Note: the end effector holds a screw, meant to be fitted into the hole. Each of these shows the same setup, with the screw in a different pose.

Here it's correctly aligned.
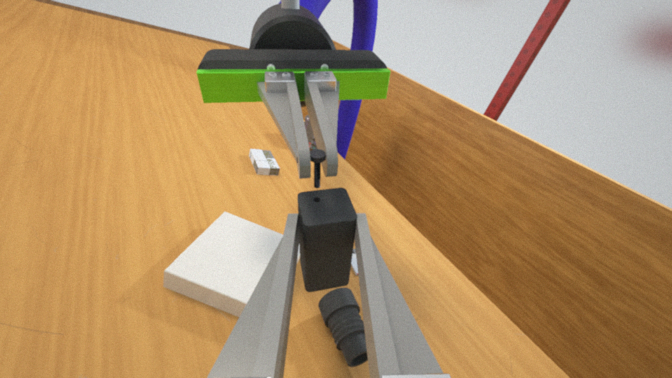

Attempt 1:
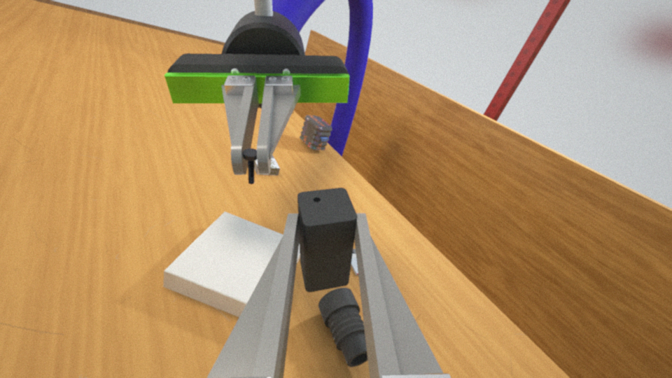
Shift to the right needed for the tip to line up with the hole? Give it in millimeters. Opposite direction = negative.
+30.1

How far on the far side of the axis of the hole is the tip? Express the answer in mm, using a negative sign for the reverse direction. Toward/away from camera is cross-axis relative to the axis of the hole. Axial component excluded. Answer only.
+16.4
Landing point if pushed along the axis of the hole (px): [251, 183]
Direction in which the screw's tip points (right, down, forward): [-0.16, 0.78, 0.61]
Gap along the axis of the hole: 0.3 mm

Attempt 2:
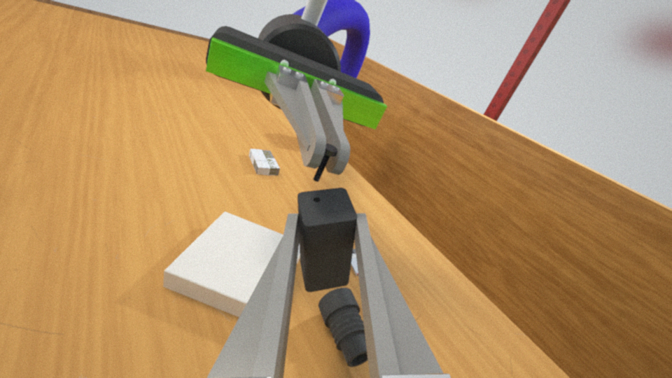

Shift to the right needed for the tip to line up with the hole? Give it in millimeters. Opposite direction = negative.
+0.5

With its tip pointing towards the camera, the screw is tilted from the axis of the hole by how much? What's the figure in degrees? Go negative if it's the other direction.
+6

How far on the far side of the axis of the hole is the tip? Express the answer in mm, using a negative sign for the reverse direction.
+3.1
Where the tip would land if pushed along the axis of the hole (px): [315, 195]
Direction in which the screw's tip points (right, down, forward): [-0.39, 0.78, 0.48]
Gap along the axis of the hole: 9.2 mm

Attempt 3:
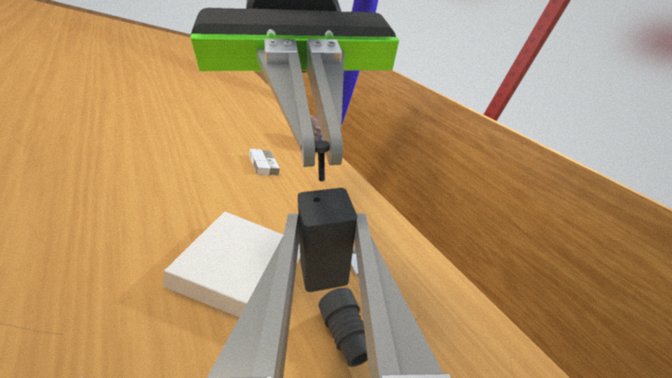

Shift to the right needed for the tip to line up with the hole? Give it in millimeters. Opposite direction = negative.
-2.1

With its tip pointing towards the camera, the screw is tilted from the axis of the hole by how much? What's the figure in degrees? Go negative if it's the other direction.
+5

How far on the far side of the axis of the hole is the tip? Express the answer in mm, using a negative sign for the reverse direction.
-0.6
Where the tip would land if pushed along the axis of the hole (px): [321, 200]
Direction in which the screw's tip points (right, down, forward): [-0.01, 0.83, 0.56]
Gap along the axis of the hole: 12.1 mm

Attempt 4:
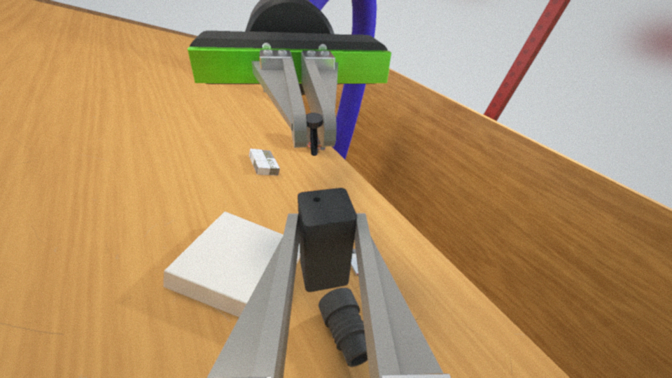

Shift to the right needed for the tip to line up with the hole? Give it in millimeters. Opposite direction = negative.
+1.3

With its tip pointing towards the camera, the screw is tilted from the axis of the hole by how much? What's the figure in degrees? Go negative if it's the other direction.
-7

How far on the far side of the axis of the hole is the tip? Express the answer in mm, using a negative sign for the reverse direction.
+0.1
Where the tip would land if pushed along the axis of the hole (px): [314, 199]
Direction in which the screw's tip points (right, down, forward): [-0.04, 0.70, 0.72]
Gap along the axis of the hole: 25.0 mm

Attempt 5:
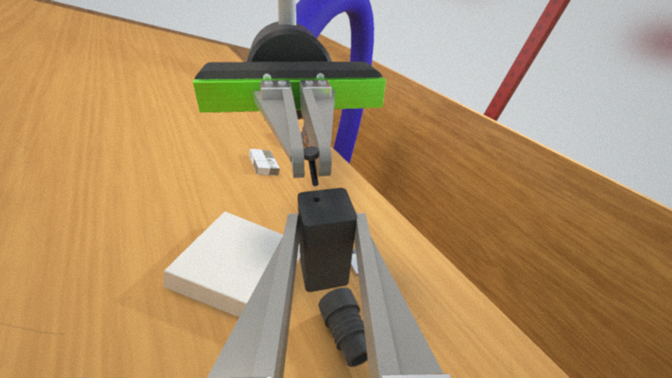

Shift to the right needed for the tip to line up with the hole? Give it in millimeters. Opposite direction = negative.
+0.7

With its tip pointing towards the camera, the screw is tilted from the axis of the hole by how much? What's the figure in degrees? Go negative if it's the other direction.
-1

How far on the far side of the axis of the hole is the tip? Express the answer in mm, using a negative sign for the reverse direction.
-2.5
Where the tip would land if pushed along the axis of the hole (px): [315, 203]
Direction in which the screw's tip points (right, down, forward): [0.08, 0.76, 0.64]
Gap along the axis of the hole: 11.0 mm
